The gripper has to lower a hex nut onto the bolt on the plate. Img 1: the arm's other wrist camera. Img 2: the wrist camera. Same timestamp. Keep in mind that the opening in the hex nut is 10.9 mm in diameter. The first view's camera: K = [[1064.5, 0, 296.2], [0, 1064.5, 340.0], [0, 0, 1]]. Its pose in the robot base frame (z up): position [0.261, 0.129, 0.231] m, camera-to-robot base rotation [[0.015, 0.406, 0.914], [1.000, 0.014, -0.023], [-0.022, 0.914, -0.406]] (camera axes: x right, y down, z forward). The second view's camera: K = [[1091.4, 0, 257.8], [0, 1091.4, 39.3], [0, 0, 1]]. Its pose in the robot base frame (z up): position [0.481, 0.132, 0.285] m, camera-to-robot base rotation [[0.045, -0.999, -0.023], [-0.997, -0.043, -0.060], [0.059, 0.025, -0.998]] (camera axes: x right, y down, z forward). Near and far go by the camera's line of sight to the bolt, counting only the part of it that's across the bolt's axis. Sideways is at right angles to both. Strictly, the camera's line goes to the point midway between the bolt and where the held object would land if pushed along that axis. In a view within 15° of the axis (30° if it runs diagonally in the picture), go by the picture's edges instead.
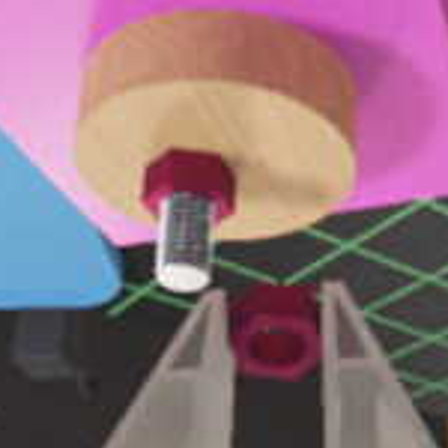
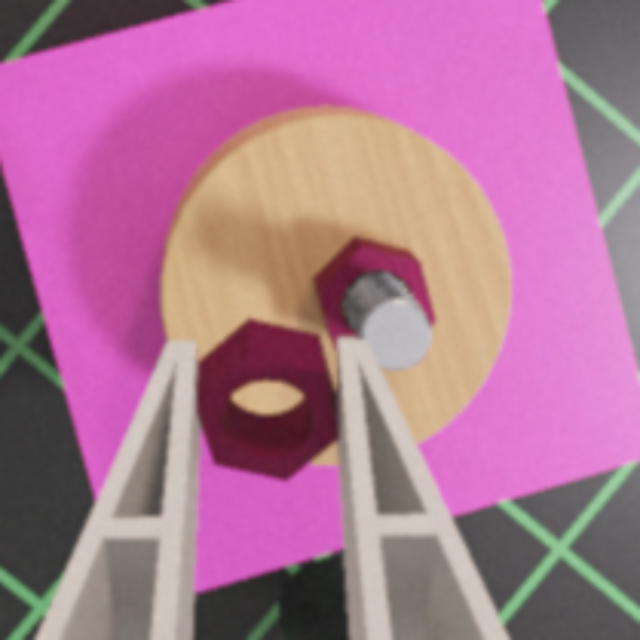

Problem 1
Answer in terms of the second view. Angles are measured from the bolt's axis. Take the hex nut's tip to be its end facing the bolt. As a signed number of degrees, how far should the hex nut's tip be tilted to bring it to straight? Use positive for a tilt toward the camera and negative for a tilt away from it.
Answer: -15°

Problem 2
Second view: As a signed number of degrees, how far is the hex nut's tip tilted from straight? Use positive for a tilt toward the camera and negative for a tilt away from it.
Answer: +15°

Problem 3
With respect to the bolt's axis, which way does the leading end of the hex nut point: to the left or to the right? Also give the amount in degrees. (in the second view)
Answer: 9° right

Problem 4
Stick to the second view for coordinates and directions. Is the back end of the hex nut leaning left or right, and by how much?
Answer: Left, 9°
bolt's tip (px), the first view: (183, 278)
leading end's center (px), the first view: (277, 312)
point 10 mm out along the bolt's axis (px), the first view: (179, 327)
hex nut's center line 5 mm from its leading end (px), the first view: (277, 333)
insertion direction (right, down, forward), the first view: [0.02, -0.91, 0.41]
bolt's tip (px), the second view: (396, 336)
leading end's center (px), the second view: (267, 377)
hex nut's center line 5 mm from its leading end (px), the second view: (267, 402)
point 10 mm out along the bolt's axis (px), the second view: (411, 359)
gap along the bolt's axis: 8 mm
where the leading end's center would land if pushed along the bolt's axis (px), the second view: (263, 356)
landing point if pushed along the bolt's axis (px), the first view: (278, 271)
